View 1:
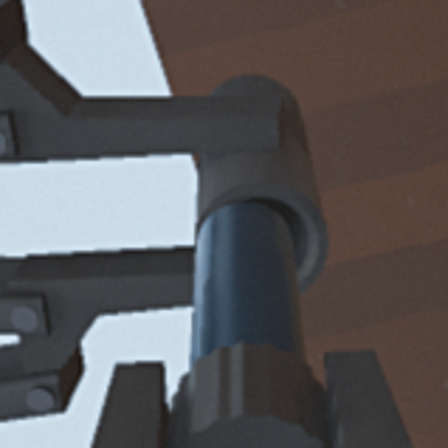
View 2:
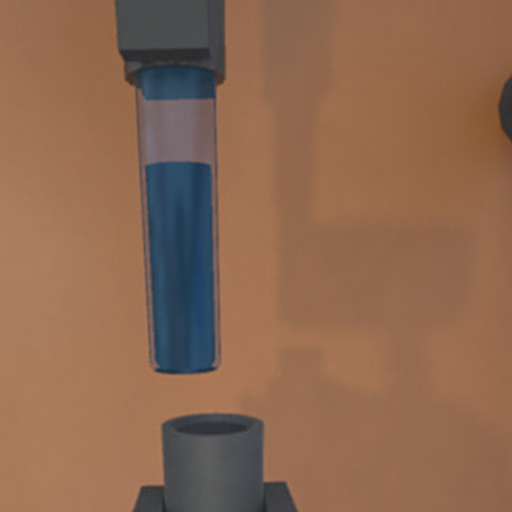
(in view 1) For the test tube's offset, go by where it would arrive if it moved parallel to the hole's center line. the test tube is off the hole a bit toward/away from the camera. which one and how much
toward, 4.6 mm
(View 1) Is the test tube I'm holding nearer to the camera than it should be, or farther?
It's nearer than it should be.
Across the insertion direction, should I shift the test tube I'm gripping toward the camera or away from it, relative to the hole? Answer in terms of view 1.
I should shift it away from the camera.
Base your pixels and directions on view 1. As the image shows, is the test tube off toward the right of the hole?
No
